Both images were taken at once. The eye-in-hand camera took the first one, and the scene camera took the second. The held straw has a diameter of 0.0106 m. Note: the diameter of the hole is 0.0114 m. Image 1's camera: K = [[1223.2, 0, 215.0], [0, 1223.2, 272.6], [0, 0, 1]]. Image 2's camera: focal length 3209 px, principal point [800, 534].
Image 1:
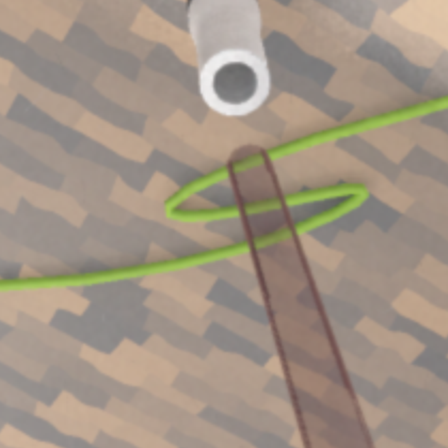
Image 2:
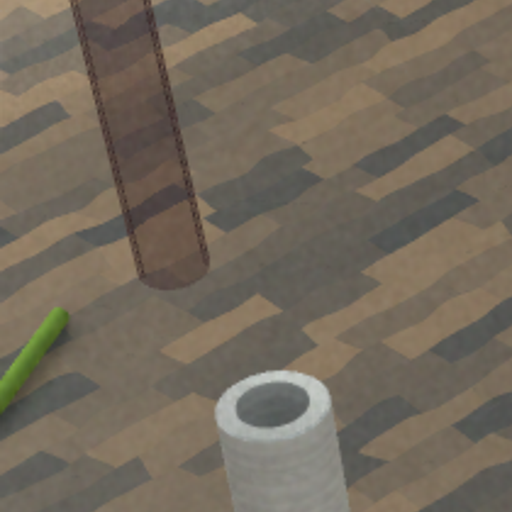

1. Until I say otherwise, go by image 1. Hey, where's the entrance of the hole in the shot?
[235, 83]
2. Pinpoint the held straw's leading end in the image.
[248, 165]
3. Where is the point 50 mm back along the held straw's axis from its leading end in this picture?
[281, 267]
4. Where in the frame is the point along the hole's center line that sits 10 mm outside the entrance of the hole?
[237, 97]
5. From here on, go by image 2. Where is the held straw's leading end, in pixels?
[173, 267]
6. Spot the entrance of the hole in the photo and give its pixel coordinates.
[272, 404]
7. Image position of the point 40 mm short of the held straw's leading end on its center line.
[120, 42]
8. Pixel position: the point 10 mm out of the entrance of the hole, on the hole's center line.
[262, 352]
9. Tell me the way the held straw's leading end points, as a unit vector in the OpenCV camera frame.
[0.05, 0.72, 0.69]
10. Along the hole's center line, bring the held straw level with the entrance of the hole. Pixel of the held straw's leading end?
[202, 404]
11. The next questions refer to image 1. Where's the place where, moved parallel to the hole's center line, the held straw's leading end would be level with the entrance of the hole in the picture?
[241, 123]
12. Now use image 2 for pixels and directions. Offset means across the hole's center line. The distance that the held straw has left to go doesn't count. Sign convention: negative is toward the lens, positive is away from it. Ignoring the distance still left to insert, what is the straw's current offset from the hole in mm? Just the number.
3.2
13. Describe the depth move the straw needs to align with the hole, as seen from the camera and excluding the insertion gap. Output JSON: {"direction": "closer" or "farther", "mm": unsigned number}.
{"direction": "closer", "mm": 3.2}
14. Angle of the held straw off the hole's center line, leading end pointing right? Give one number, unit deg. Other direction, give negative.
1.4
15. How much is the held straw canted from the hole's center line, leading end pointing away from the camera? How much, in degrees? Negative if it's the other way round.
3.2
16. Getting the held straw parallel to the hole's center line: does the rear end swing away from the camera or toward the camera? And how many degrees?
Away, 3.2°
